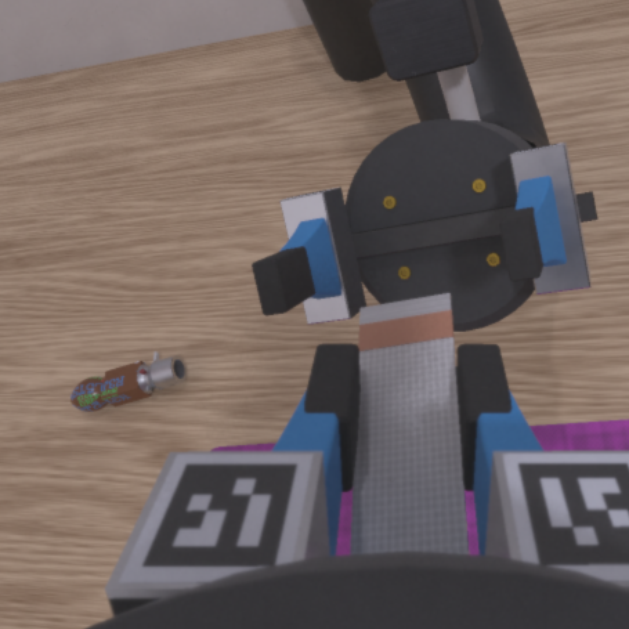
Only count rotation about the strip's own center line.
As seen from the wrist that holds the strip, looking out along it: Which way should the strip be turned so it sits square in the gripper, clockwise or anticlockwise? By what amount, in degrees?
Clockwise, 15.8°
